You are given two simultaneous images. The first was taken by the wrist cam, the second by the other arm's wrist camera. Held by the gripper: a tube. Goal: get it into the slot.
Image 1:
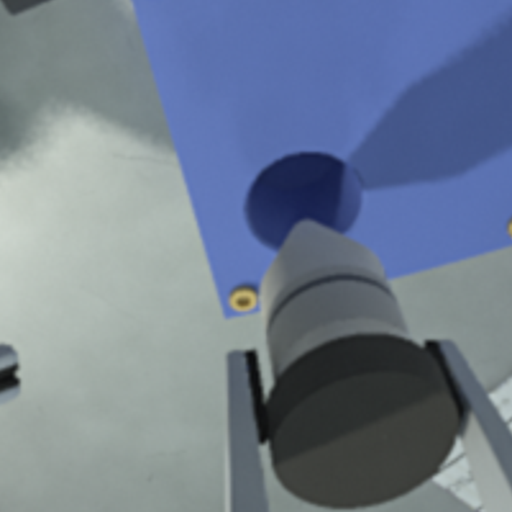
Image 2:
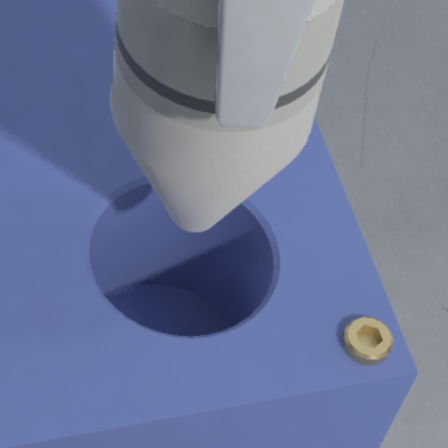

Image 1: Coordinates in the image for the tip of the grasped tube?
[305, 232]
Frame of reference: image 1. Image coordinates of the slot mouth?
[305, 204]
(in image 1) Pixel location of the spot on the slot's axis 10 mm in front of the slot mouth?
[311, 229]
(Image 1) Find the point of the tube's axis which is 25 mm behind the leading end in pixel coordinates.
[325, 301]
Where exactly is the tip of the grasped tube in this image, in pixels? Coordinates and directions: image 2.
[194, 213]
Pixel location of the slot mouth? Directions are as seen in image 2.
[182, 252]
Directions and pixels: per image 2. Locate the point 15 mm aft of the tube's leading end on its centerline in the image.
[205, 141]
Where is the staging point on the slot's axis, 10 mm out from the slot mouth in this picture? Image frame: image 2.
[192, 210]
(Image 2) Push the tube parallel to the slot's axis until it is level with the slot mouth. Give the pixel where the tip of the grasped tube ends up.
[182, 260]
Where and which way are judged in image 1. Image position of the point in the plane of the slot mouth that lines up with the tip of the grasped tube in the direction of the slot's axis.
[299, 204]
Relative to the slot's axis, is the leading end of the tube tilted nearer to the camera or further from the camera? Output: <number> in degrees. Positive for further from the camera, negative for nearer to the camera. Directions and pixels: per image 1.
2
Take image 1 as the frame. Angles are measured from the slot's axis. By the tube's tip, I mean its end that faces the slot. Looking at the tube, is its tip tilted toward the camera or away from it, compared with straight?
away
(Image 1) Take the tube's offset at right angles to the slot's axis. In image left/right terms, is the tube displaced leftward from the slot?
Yes
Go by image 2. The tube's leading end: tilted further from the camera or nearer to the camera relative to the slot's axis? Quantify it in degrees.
1 degree nearer
